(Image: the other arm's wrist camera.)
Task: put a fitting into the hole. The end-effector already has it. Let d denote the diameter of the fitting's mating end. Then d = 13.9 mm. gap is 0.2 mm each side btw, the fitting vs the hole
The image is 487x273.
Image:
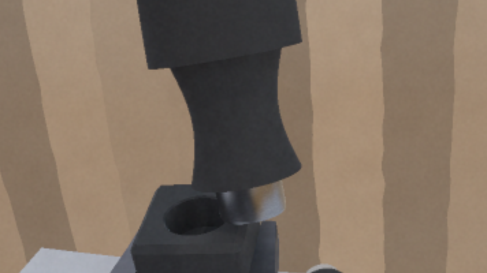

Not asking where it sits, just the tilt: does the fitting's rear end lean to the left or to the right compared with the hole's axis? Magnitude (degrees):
Left, 1.8°
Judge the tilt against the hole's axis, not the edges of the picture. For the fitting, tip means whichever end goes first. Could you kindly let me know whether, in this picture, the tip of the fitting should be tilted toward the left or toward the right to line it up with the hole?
The tip should be tilted toward the left.
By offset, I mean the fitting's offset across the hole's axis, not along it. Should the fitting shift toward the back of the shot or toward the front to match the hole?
Toward the back
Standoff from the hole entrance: 2 mm
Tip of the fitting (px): (253, 213)
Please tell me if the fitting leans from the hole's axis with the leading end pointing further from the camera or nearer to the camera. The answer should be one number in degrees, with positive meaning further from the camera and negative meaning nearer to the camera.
-17.4
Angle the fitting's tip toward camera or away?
away
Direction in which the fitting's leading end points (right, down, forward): [0.13, 0.96, 0.25]
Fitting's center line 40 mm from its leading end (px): (219, 18)
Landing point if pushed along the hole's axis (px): (255, 221)
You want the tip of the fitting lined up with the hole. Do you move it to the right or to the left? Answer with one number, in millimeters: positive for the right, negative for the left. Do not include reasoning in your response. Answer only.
-12
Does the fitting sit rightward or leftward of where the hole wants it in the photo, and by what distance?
Rightward, 12 mm
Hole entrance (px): (196, 214)
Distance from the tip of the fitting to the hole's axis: 13 mm
